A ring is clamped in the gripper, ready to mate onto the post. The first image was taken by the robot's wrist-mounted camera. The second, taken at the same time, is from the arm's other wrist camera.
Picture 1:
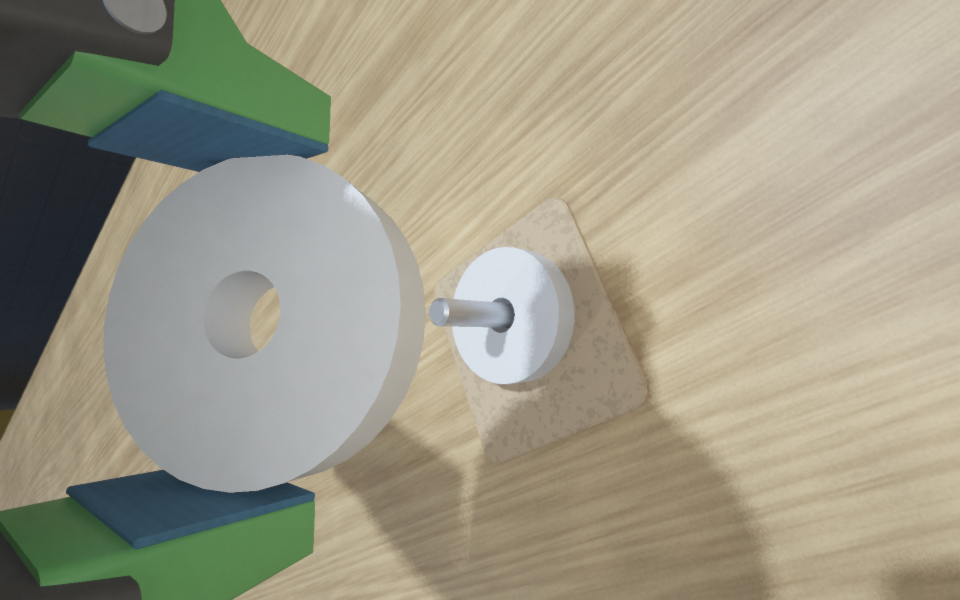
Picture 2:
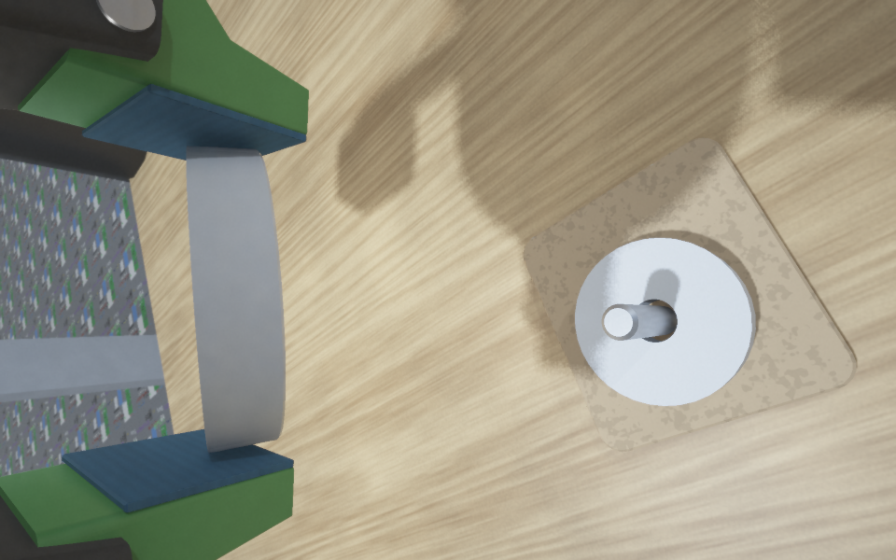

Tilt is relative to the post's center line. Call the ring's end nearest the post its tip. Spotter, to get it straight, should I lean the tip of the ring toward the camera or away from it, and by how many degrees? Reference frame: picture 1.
Toward the camera, 27°
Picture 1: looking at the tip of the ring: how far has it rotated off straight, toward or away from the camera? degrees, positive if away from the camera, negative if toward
+27°
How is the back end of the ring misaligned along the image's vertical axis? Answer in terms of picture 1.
Tilted up
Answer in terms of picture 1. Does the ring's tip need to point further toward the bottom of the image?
No
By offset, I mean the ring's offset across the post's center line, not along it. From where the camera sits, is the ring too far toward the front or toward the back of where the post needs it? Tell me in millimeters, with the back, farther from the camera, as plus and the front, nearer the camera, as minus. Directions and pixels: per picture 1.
-30.4 mm
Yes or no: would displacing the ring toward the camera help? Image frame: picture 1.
No
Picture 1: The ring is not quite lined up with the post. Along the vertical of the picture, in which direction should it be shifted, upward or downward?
Upward
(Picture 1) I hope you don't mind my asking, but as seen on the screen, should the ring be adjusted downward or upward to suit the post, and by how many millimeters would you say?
Upward, 2.8 mm
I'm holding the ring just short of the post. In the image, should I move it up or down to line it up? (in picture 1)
up
